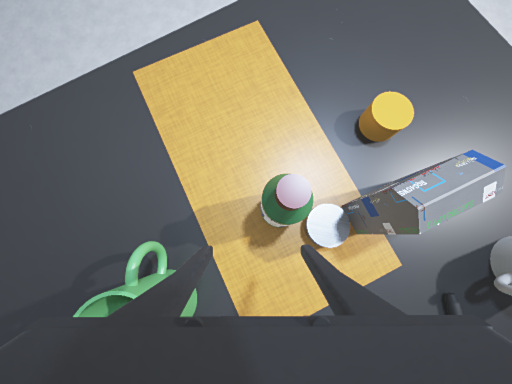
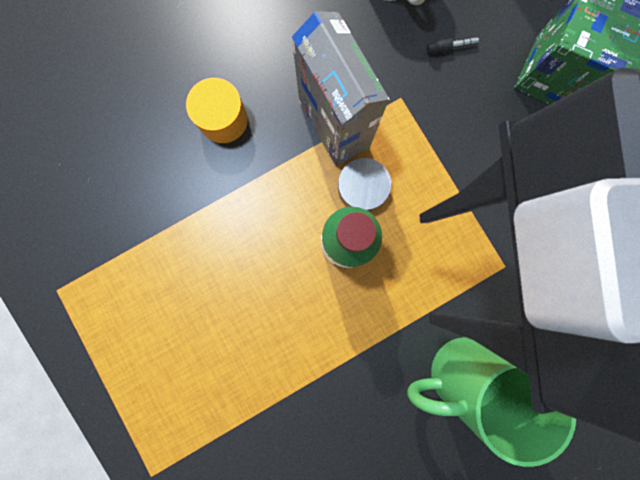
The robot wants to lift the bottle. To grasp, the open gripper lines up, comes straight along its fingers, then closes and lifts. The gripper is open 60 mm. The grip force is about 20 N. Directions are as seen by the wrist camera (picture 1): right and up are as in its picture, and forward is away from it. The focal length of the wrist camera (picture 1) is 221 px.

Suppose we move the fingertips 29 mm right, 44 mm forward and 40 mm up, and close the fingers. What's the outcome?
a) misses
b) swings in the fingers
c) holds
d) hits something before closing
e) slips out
c

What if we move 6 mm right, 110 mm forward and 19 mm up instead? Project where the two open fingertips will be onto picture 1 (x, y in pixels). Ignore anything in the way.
(236, 210) and (287, 209)

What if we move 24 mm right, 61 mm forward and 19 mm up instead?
(250, 214) and (312, 214)

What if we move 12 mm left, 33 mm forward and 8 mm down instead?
(206, 249) and (278, 249)

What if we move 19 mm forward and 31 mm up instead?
(217, 203) and (295, 203)
